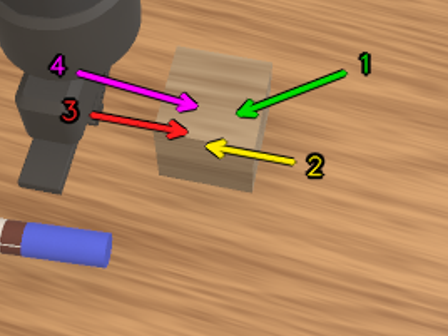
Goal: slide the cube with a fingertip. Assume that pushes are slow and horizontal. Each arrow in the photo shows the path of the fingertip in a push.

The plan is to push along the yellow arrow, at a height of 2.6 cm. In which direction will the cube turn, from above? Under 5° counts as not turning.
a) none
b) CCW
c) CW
c
